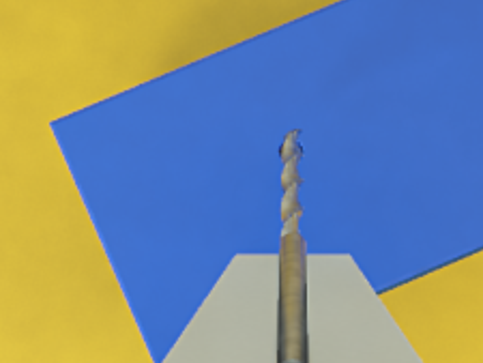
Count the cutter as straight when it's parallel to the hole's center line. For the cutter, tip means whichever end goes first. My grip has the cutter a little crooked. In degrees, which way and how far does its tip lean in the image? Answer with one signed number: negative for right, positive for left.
-2°
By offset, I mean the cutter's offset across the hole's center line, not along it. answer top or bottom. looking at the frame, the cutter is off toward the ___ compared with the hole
top
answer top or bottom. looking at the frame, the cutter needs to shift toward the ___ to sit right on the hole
bottom
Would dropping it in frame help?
Yes
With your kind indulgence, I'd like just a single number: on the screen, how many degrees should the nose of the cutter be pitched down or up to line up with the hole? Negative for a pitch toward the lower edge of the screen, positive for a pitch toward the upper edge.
-33°
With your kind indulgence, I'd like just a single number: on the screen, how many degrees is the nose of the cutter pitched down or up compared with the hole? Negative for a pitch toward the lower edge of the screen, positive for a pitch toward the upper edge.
+33°
